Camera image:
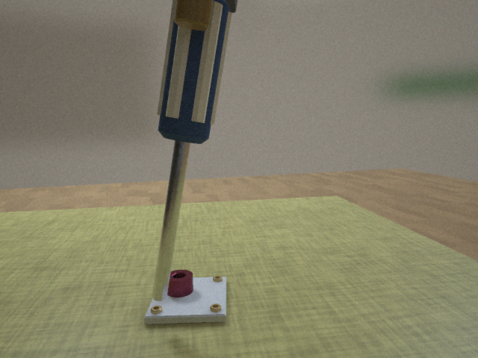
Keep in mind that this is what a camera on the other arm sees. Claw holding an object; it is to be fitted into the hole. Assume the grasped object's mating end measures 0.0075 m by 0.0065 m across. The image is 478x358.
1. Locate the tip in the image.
(159, 298)
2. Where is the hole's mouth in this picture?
(179, 275)
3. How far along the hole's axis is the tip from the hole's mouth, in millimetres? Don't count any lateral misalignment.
0.7 mm
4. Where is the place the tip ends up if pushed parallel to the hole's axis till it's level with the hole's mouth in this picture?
(159, 299)
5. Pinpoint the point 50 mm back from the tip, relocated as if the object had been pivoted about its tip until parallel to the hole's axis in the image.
(154, 203)
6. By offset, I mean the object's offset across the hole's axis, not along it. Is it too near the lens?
Yes
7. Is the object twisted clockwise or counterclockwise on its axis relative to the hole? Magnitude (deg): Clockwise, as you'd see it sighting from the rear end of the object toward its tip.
Unclear from this view: probably between 22° clockwise and 9° counterclockwise. A closer look or another angle would help.
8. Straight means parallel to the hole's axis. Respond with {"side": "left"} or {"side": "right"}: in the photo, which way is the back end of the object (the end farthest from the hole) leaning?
{"side": "right"}
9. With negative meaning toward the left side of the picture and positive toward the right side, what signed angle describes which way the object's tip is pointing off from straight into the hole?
-11°
